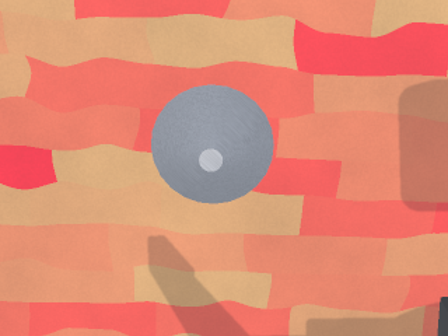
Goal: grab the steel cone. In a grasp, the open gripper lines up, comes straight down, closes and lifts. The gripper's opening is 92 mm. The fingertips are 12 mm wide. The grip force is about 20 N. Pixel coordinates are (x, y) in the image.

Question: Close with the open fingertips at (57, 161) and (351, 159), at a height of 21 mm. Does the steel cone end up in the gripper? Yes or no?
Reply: No
